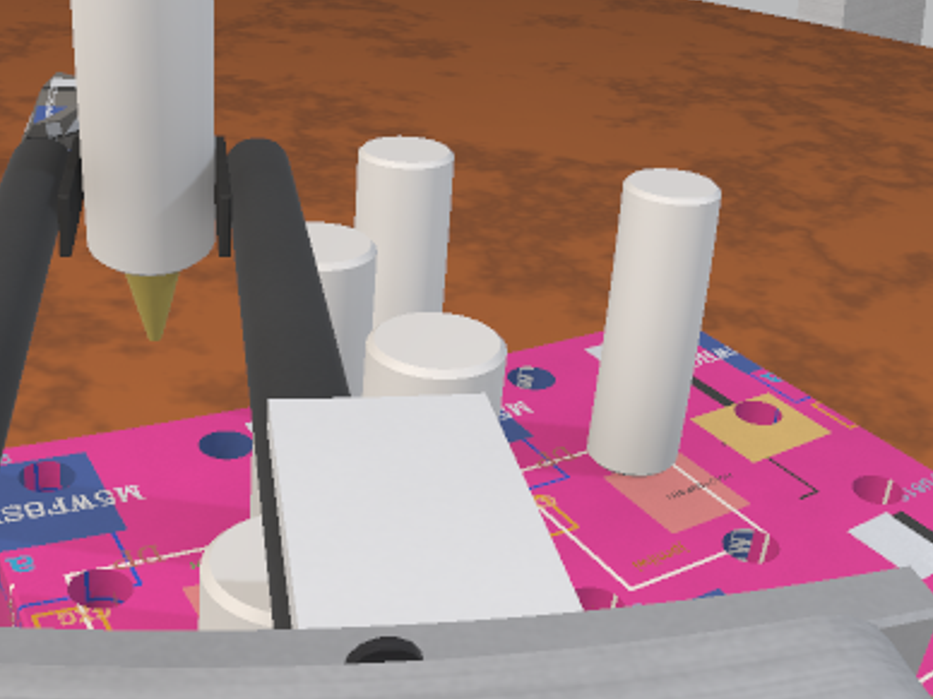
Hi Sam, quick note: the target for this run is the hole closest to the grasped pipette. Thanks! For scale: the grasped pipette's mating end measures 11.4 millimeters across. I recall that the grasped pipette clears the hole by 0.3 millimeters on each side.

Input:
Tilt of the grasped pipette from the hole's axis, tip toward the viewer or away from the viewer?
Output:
Away
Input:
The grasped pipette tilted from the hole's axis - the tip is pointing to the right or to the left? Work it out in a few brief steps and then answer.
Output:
Tip at x=155, y=337
50 mm back along its center line: x=144, y=66
If it were straight, that would be at x=153, y=42
The difference has a component of 10.4 px to the left
At about 6.71 px/mm, that's 10.4 / 6.71 = 1.5 mm
Its top leans asin(1.5 / 50) = 2° that way, so its tip points to the right
Final answer: Right
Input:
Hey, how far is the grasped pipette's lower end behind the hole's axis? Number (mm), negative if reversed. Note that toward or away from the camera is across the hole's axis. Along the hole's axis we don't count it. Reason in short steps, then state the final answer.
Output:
Tip at x=155, y=337, hole at x=100, y=588
Gap along the axis ≈ 48.5 mm
Pushed straight in, it lands at x=157, y=568
Its miss has a component of 18.7 px away from the viewer
Scale that way ≈ 3.3 px/mm
Offset = 18.7 / 3.3 = 5.7 mm
Final answer: 5.7
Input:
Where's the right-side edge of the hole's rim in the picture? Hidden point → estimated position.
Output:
x=133, y=587
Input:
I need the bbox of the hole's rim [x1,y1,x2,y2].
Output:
[67, 568, 133, 608]
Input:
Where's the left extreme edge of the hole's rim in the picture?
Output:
x=67, y=588
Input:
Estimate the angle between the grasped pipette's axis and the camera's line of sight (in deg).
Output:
51°
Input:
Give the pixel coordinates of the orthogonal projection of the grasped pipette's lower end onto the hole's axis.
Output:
x=91, y=353
